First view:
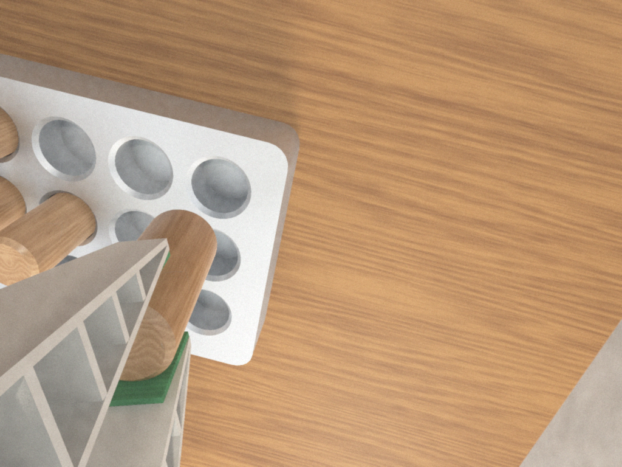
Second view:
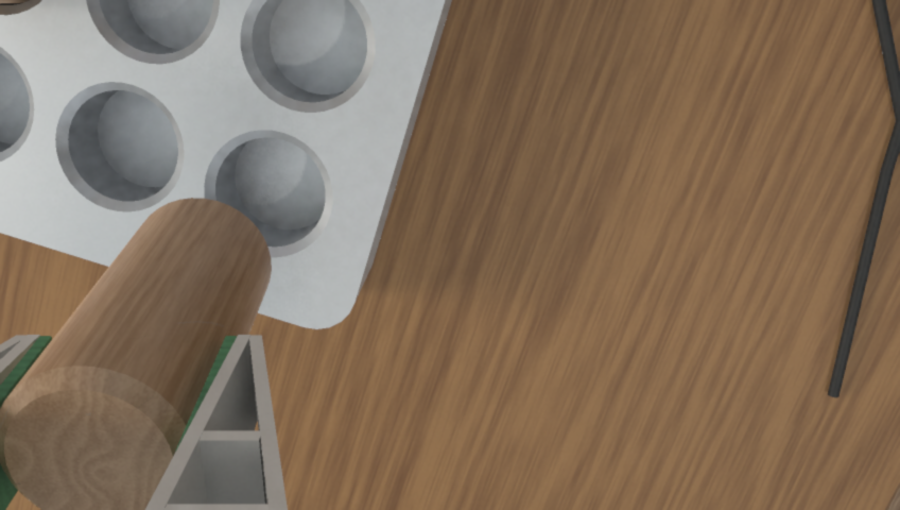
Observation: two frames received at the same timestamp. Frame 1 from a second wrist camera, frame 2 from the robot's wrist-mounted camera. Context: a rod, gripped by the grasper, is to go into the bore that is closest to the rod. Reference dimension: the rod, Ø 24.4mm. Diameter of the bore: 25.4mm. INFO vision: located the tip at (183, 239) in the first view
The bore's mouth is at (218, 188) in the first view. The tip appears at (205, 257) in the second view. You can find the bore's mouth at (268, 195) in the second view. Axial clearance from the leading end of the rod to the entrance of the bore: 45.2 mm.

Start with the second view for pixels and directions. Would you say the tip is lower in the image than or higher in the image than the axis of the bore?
Lower

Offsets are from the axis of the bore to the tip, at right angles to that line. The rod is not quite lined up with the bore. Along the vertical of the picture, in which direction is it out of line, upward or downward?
Downward

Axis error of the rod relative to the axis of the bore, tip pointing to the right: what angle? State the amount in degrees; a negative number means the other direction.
-3

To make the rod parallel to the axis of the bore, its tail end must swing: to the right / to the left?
Left

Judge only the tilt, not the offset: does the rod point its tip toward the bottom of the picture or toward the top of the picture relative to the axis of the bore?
Up

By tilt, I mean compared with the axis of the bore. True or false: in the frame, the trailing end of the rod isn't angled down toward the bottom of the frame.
False

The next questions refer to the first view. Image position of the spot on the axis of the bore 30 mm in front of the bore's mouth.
(193, 219)

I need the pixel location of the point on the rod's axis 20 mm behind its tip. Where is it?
(167, 266)

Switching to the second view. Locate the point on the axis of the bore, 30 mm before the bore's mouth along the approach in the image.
(231, 227)

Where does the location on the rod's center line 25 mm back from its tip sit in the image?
(167, 324)

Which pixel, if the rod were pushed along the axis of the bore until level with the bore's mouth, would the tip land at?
(266, 202)

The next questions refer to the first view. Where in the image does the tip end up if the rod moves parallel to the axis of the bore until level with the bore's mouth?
(222, 189)
